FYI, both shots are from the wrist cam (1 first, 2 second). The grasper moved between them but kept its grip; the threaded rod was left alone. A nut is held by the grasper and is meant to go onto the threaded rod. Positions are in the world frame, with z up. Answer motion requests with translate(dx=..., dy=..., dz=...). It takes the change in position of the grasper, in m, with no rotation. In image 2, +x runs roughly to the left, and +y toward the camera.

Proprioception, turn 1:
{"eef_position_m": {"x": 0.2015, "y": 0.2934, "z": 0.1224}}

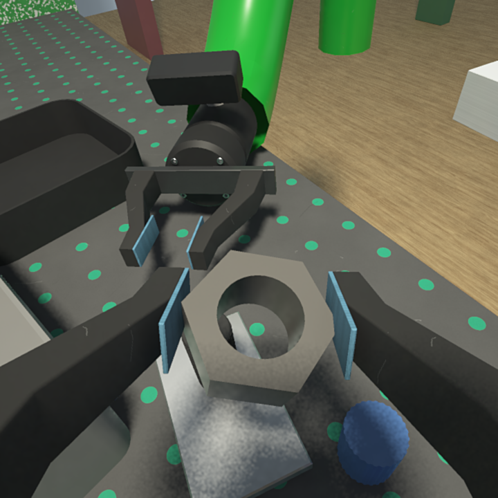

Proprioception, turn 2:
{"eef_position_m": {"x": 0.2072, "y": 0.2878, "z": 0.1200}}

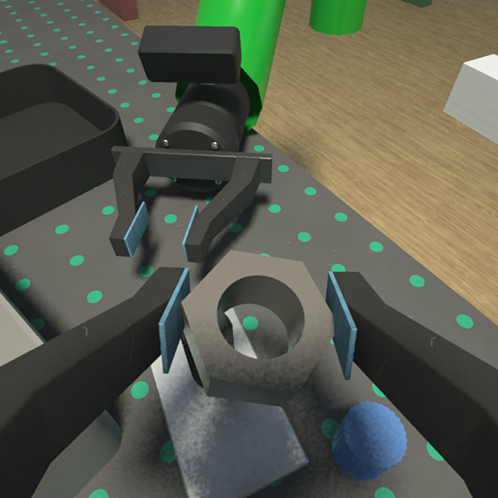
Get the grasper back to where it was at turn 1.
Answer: translate(dx=-0.0057, dy=0.0056, dz=0.0024)
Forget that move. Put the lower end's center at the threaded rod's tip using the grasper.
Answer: translate(dx=0.0201, dy=-0.0236, dz=-0.0381)
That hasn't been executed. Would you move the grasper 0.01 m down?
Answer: translate(dx=0.0000, dy=0.0000, dz=-0.0100)
